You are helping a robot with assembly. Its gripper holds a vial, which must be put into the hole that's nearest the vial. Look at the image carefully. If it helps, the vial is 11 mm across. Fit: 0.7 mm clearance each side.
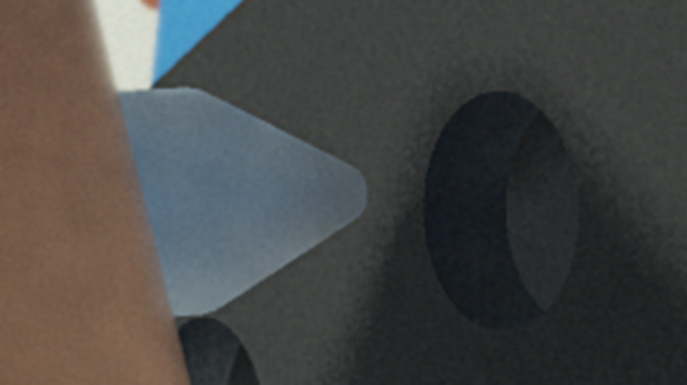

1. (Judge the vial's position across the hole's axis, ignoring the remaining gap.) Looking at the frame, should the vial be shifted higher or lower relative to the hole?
Lower
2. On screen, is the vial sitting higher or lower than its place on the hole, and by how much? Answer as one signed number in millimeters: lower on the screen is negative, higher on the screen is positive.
+0.9 mm
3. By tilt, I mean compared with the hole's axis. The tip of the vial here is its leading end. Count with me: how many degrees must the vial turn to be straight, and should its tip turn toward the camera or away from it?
5 degrees, toward the camera.
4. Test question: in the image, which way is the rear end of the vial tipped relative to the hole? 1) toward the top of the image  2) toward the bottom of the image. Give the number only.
2
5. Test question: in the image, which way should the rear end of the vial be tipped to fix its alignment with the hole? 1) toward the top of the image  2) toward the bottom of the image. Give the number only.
1
